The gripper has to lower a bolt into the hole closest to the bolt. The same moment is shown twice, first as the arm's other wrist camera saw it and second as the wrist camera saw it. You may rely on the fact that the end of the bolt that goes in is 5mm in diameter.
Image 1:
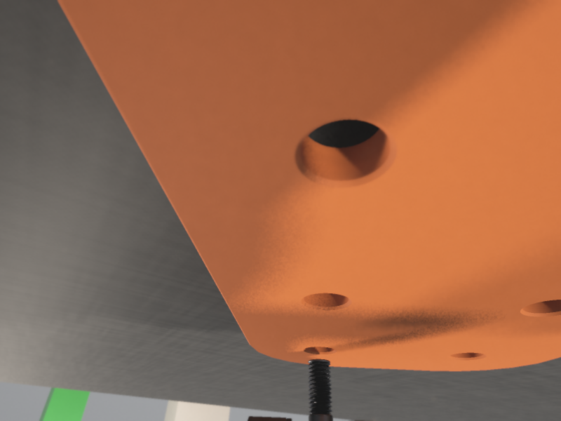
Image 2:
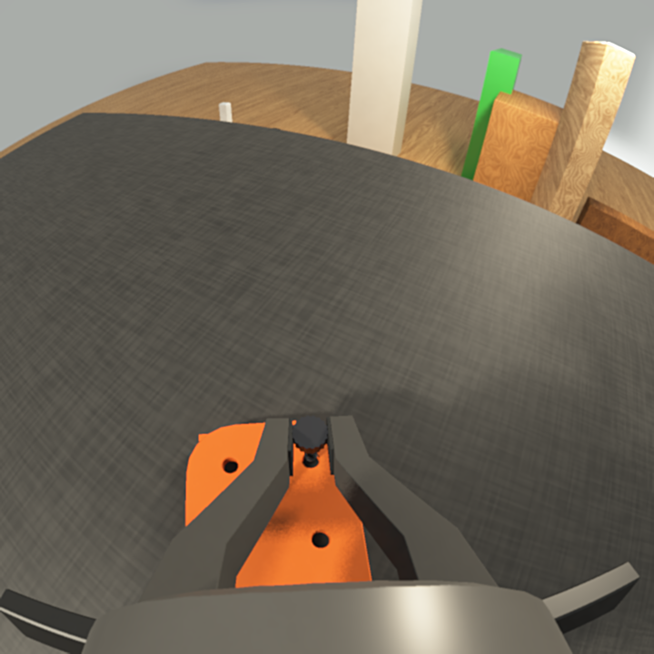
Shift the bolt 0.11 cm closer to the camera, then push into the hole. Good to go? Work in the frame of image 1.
Yes. It's already straight, so go ahead.
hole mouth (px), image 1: (319, 350)
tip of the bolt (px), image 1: (319, 361)
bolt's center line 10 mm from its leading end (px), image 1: (320, 413)
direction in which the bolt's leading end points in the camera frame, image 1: [0.03, -0.83, 0.55]
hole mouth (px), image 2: (310, 459)
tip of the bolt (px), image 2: (310, 455)
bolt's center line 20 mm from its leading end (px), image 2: (310, 434)
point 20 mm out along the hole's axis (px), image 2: (311, 439)
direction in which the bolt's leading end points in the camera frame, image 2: [-0.02, 0.64, 0.76]
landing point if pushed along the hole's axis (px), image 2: (310, 457)
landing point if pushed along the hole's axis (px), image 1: (319, 351)
